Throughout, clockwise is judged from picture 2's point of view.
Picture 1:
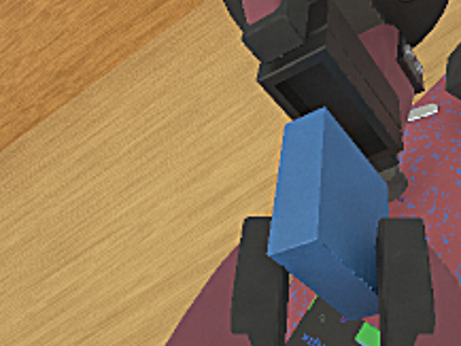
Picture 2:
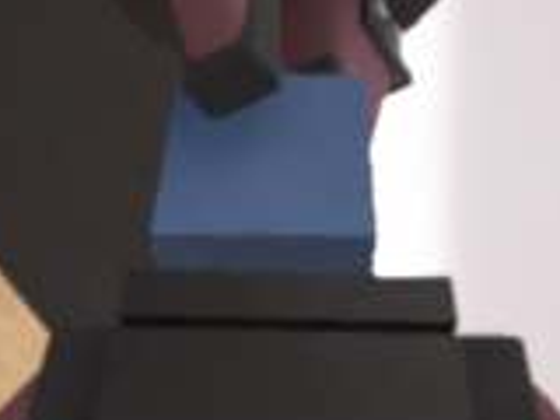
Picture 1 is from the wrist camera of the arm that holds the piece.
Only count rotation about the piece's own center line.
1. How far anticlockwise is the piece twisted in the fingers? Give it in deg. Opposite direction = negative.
-31.5
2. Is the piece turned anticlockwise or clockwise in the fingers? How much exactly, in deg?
31.5 degrees clockwise
